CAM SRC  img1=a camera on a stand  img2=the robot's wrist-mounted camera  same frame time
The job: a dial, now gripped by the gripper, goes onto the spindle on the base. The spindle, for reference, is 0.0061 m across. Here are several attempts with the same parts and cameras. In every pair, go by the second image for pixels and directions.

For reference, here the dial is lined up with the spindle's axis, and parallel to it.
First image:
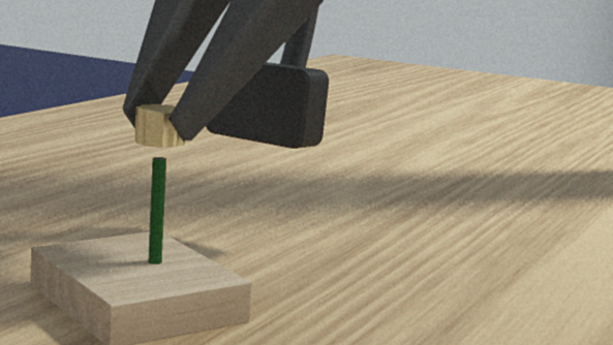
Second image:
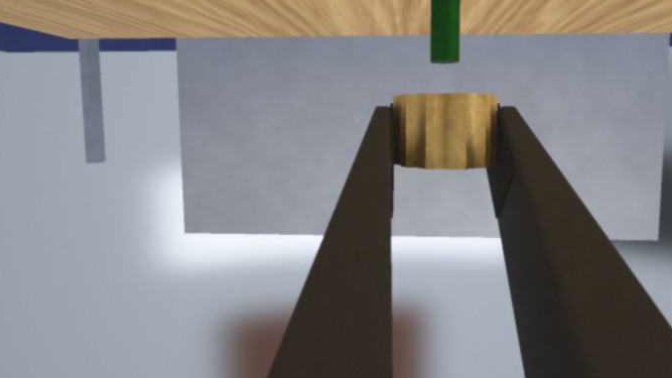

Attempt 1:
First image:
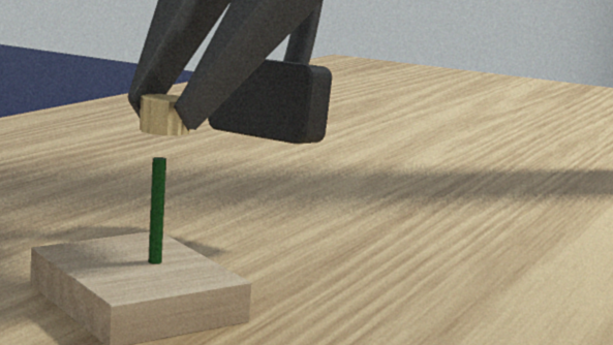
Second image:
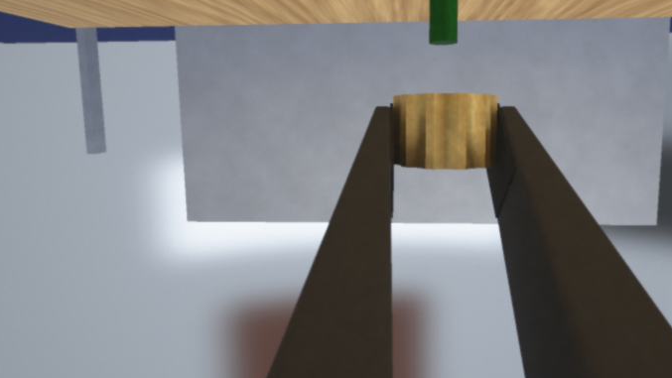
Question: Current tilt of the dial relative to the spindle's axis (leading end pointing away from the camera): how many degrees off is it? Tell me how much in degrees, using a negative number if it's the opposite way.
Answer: 2
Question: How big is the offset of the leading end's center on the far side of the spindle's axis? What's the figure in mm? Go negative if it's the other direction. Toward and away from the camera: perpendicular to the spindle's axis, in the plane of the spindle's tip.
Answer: -3.0

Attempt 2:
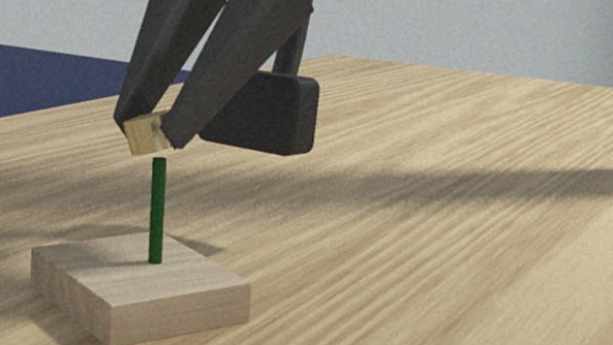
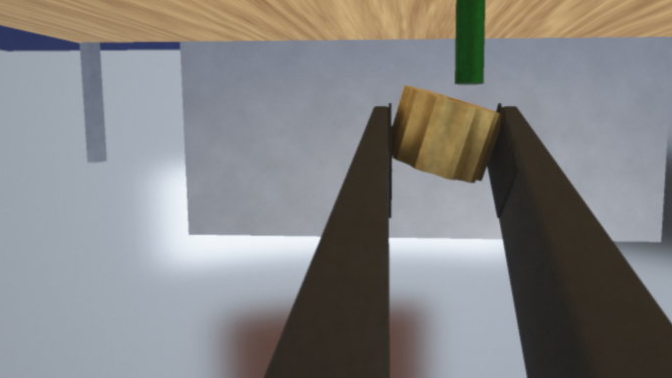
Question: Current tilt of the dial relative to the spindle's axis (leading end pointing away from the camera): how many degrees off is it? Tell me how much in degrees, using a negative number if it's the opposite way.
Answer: -4
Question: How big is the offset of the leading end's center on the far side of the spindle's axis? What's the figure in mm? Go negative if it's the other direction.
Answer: -2.2
